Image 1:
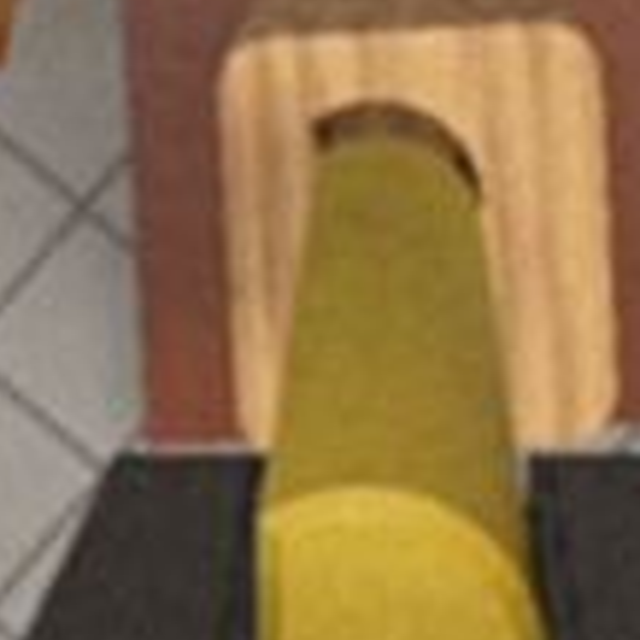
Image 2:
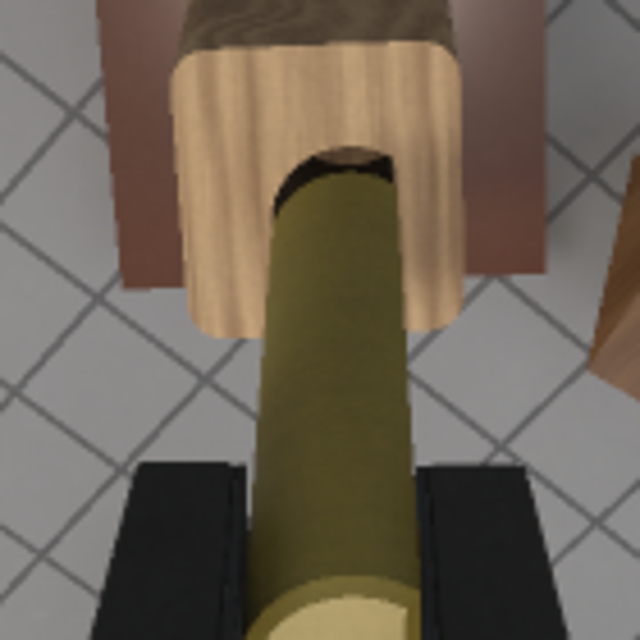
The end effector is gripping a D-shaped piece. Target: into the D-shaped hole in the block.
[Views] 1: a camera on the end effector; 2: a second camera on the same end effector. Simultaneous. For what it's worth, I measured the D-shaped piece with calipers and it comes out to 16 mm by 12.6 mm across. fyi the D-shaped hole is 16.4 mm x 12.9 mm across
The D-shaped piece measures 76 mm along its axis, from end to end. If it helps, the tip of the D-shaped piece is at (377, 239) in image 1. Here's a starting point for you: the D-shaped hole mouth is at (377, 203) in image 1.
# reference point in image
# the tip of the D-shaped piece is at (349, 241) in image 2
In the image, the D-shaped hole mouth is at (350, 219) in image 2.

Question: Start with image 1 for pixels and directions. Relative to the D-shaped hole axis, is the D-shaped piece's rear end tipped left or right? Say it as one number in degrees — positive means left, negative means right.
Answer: 0.0
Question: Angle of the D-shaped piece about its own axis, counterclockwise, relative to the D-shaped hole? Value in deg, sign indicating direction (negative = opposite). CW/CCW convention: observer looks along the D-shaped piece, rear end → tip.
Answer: -3.0
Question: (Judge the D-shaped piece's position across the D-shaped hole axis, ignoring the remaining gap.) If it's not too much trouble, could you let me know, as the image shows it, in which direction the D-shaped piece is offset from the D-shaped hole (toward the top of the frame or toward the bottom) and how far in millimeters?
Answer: Toward the bottom of the frame, 1 mm
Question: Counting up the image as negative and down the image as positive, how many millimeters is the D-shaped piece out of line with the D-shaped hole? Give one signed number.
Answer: +1 mm
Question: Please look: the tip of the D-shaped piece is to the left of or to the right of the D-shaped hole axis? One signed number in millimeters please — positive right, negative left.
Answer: 0
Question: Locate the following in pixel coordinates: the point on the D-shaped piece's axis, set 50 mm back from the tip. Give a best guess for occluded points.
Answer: (369, 473)
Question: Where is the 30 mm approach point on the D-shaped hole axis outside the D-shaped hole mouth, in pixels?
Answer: (373, 312)
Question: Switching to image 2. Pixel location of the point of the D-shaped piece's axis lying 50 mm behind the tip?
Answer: (351, 493)
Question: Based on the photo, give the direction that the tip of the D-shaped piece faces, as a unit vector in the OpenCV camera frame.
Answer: [-0.02, -0.50, 0.86]
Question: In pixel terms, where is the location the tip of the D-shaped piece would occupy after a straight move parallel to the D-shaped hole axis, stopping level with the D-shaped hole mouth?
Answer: (349, 212)
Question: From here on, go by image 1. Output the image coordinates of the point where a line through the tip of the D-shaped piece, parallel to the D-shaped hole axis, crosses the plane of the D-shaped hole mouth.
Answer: (378, 214)
